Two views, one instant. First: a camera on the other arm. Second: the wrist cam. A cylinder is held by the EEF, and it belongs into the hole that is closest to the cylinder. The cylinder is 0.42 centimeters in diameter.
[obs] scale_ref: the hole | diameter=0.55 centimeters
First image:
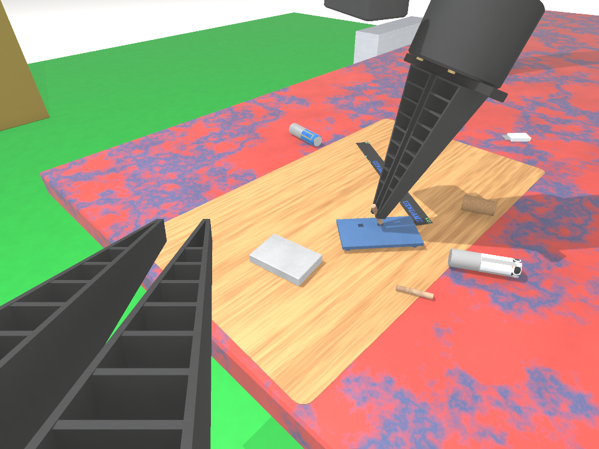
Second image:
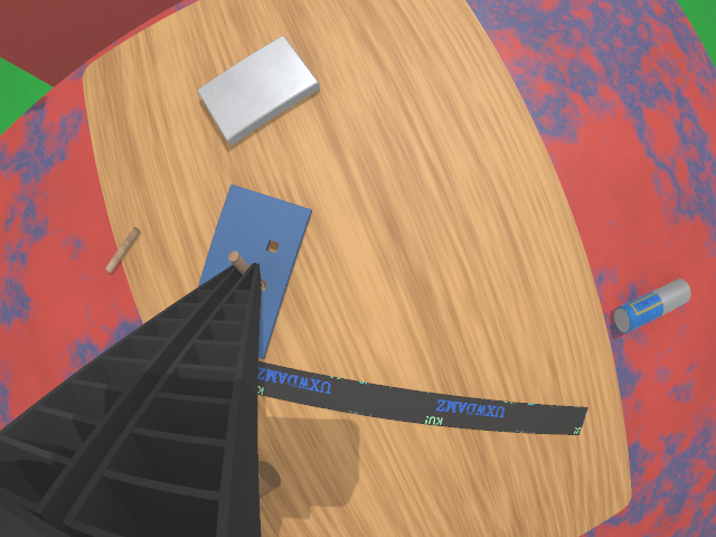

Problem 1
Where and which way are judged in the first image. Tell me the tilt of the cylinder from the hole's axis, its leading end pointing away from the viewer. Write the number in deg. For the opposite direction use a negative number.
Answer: 24
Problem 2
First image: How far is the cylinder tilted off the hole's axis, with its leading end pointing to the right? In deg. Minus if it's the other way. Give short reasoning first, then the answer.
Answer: Leading end at [380, 222]
20 mm back along its center line: [375, 210]
If it were straight, that would be at [383, 203]
The difference has a component of 7.1 px to the left
At about 1.22 px/mm, that's 7.1 / 1.22 = 5.8 mm
Its tail end leans asin(5.8 / 20) = 17° that way, so its leading end points to the right
Answer: 17
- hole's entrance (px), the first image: [380, 224]
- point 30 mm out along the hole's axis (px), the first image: [384, 195]
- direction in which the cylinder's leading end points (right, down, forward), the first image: [0.39, 0.51, 0.77]
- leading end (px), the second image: [259, 286]
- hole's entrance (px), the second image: [259, 285]
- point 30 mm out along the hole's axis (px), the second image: [238, 290]
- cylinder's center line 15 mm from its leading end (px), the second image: [245, 270]
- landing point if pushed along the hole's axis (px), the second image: [260, 285]
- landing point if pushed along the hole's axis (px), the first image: [380, 224]
